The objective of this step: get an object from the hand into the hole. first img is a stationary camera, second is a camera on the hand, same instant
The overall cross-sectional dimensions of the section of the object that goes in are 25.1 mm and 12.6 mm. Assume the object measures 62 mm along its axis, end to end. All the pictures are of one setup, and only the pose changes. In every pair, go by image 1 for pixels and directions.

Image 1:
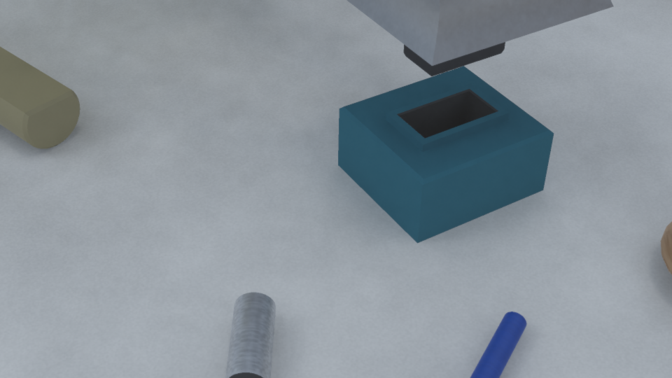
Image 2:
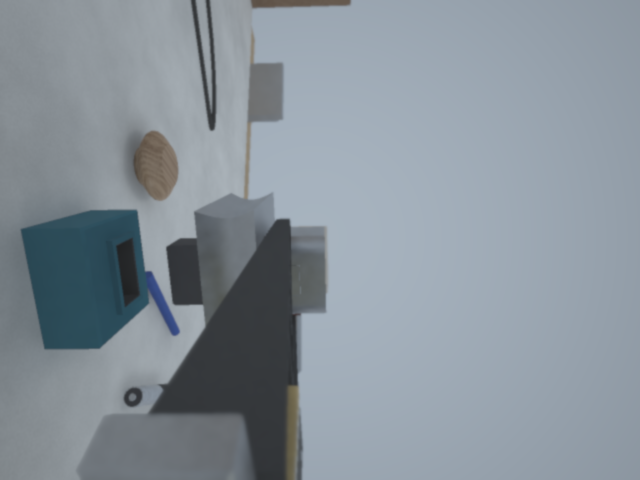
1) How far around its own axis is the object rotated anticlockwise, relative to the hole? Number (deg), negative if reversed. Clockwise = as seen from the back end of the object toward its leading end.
0
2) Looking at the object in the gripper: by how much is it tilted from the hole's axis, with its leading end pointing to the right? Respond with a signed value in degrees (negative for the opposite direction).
0
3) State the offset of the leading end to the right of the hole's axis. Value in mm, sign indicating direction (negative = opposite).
0.0
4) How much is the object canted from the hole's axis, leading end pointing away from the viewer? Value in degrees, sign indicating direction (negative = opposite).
0
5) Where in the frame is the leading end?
(453, 54)
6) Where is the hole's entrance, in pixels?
(447, 112)
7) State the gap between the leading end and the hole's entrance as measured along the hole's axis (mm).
19.2 mm

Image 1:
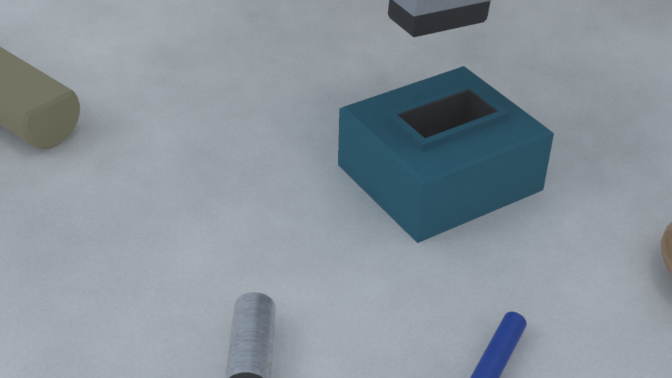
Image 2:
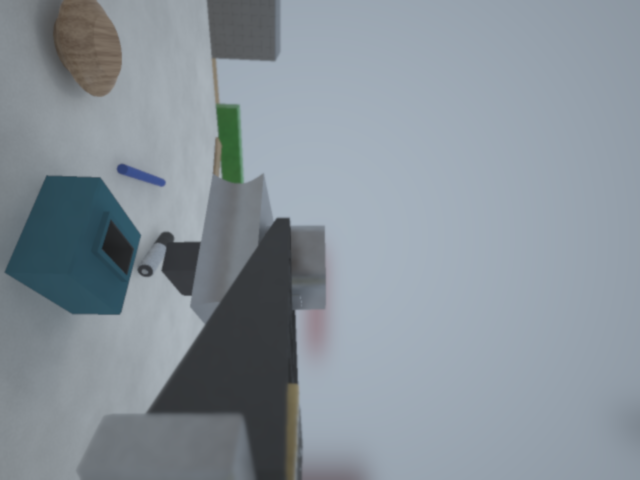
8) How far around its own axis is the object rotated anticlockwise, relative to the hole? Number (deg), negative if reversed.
-2
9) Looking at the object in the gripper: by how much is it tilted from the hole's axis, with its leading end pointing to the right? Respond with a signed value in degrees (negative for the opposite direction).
-3
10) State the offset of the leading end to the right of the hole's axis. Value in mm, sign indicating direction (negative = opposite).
-5.5
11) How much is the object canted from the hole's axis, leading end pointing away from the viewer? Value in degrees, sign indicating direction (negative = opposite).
-2
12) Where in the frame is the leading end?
(437, 20)
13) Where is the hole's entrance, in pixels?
(447, 112)
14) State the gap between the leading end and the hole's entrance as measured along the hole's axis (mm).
25.1 mm

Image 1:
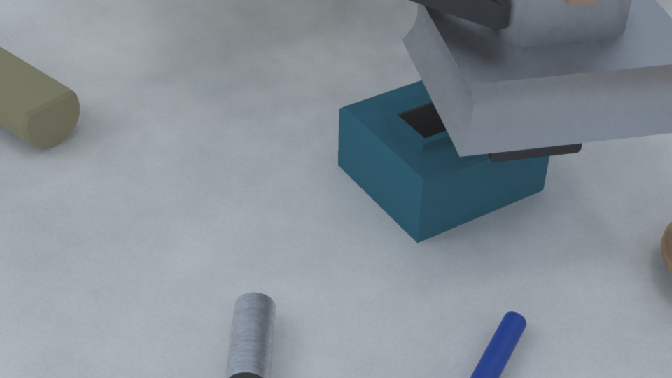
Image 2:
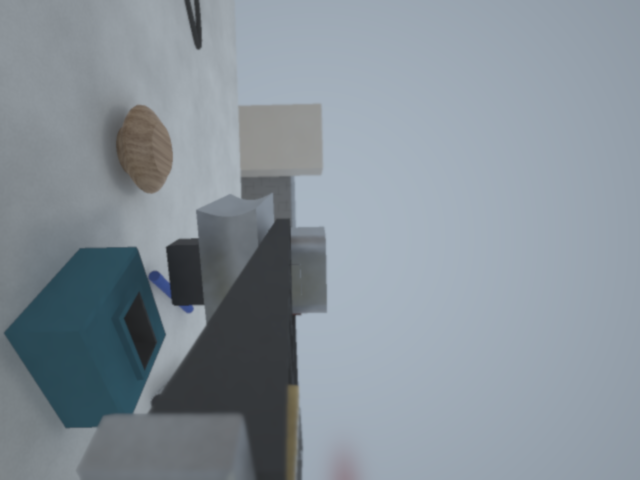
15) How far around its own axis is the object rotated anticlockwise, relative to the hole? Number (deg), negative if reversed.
-20
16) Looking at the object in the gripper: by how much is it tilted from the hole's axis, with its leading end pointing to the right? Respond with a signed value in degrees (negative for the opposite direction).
0
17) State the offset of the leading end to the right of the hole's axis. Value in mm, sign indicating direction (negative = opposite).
22.8
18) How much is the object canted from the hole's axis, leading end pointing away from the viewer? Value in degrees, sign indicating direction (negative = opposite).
0
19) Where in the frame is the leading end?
(527, 144)
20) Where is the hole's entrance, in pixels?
(447, 112)
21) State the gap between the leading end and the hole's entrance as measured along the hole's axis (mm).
4.3 mm

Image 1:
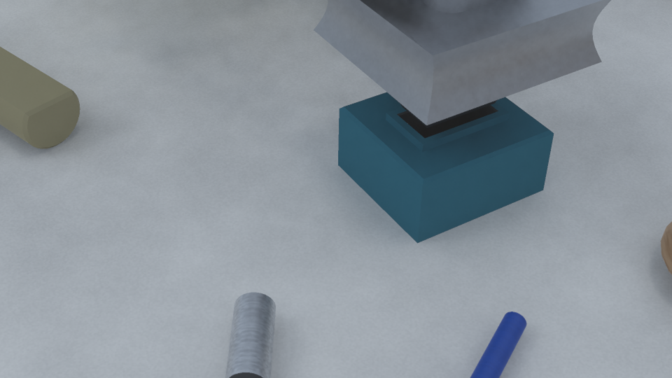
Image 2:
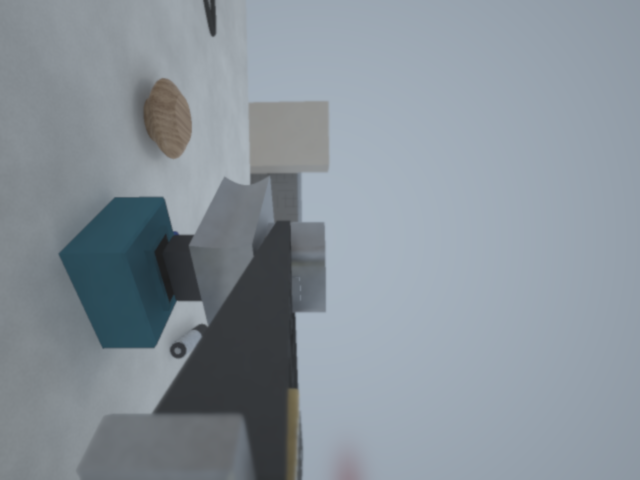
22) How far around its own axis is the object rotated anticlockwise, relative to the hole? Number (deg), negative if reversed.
0
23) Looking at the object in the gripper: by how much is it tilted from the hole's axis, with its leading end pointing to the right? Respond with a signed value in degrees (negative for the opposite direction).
0
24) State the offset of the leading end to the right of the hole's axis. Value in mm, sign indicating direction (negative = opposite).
0.0
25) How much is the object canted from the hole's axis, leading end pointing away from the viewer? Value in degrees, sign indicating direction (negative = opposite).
0
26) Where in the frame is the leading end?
(448, 105)
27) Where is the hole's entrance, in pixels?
(447, 112)
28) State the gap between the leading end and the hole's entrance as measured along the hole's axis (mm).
2.6 mm

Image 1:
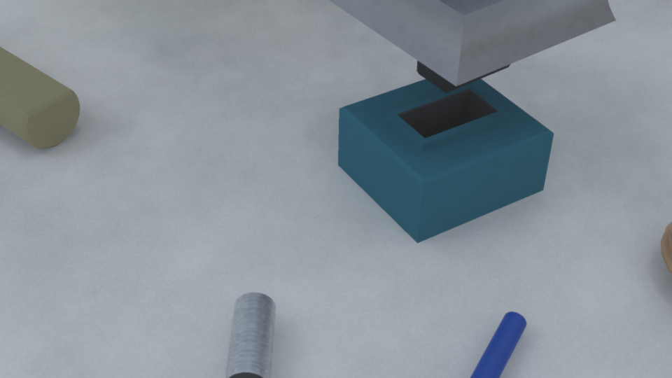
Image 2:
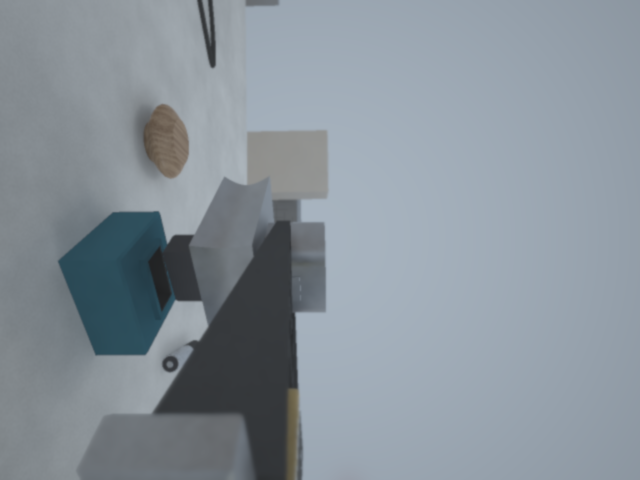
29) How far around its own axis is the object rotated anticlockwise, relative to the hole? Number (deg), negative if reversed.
4
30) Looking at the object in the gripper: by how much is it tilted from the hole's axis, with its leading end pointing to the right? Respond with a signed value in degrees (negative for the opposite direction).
0
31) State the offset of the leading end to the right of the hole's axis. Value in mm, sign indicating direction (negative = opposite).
3.3
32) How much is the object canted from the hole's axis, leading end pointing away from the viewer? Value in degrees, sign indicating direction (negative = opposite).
0
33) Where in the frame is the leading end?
(463, 70)
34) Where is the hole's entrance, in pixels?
(447, 112)
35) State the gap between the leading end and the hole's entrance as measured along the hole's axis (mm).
8.9 mm
